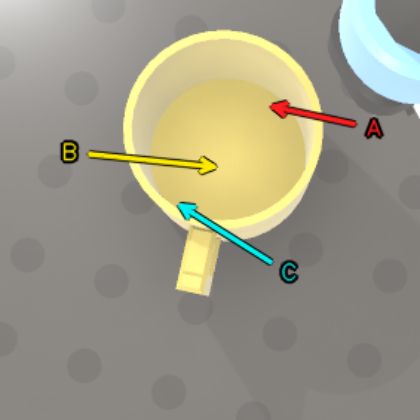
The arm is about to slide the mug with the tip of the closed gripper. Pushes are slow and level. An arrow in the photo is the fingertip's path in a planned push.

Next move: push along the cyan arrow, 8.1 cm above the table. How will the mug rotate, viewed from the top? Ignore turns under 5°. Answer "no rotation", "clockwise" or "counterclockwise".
clockwise
